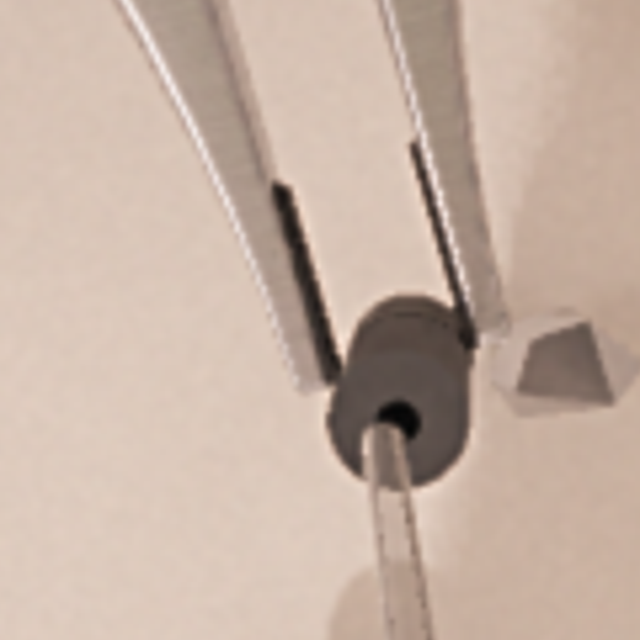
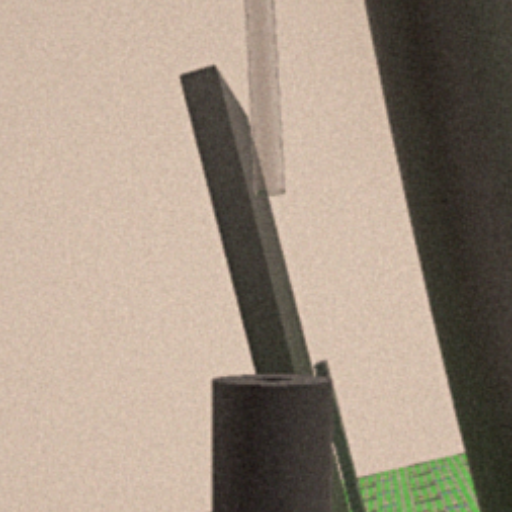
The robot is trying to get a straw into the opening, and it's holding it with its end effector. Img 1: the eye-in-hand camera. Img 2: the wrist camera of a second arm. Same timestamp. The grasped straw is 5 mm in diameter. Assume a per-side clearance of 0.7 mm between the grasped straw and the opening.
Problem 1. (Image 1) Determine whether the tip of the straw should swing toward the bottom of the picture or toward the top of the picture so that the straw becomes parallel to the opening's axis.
down

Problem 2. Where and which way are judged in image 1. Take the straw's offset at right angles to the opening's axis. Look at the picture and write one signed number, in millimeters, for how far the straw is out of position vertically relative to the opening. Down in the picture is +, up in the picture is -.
-4.1 mm

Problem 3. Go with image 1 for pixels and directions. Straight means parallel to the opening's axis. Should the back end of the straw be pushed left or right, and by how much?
Left, 5°

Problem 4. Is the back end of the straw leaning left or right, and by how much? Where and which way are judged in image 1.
Right, 5°
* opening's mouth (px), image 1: (398, 421)
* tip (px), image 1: (382, 442)
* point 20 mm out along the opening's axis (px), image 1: (392, 454)
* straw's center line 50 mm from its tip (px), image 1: (402, 586)
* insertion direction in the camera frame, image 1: [0.01, -0.22, 0.98]
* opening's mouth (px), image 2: (272, 379)
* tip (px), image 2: (270, 192)
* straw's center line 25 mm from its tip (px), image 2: (261, 41)
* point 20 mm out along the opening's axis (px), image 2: (272, 258)
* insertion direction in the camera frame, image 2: [0.00, 1.00, 0.02]
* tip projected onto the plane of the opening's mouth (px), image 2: (269, 381)
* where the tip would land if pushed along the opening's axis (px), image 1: (393, 393)
